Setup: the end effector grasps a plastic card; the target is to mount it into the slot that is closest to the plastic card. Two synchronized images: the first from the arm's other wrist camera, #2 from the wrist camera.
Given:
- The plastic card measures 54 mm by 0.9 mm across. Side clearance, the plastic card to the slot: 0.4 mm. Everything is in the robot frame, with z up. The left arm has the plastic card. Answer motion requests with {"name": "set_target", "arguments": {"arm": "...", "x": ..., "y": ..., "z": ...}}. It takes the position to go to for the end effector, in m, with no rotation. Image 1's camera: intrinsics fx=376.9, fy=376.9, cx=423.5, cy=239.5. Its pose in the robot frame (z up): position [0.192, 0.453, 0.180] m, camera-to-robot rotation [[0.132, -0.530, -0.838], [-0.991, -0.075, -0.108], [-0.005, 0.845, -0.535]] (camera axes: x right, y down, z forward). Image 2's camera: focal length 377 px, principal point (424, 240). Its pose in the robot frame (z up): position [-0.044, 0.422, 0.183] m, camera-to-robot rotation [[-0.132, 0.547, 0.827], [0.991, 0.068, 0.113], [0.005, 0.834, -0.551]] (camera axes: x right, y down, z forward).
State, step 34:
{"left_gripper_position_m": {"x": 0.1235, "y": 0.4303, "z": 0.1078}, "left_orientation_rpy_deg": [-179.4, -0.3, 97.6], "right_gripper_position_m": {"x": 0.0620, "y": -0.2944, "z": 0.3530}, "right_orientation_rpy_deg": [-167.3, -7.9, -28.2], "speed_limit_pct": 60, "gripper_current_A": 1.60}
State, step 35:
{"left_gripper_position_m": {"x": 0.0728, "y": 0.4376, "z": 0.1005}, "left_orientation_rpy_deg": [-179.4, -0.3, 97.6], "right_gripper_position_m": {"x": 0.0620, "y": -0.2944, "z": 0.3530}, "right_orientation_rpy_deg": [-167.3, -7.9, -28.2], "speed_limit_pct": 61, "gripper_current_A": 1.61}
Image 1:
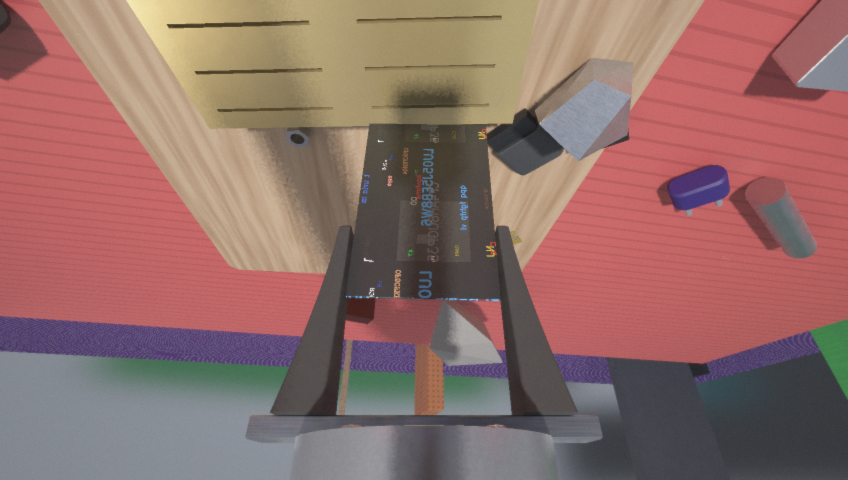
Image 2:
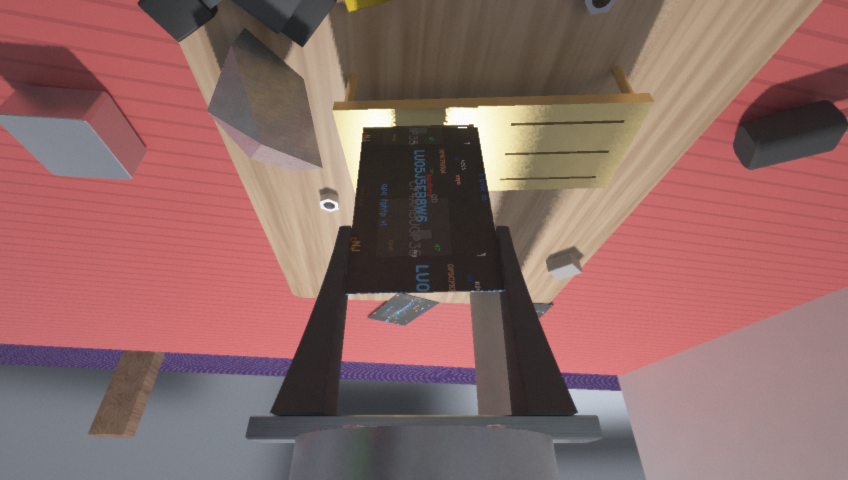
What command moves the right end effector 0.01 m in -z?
{"name": "set_target", "arguments": {"arm": "right", "x": 0.0620, "y": -0.2944, "z": 0.3430}}

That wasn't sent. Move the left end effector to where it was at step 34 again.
{"name": "set_target", "arguments": {"arm": "left", "x": 0.1235, "y": 0.4303, "z": 0.1078}}
